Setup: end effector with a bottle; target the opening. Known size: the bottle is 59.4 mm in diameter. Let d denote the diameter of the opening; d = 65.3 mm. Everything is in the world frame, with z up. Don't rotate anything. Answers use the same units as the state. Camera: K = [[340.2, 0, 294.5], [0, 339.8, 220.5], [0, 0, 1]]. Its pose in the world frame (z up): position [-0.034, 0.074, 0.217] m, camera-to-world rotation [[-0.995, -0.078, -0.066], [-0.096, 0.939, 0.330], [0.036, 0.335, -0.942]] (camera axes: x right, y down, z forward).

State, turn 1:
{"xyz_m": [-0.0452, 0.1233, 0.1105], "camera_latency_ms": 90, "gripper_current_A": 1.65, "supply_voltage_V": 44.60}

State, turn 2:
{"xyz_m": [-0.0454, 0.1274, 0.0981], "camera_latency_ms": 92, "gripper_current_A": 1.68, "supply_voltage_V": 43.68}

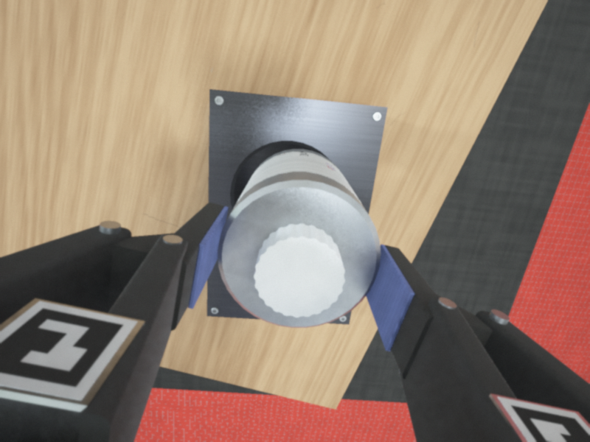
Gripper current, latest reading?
1.68 A
